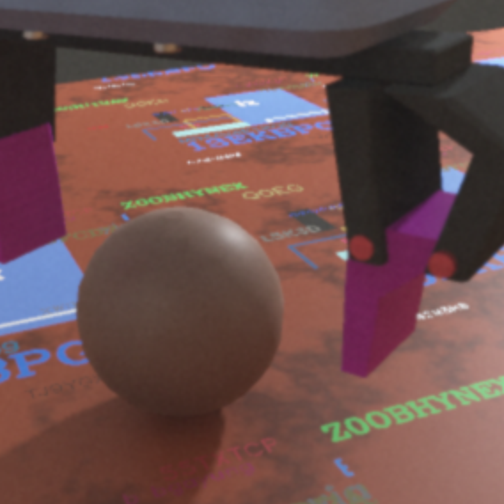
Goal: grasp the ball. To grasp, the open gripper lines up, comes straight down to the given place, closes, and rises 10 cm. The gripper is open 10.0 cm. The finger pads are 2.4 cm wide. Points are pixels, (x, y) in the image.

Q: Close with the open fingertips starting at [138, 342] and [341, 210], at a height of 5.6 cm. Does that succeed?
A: No
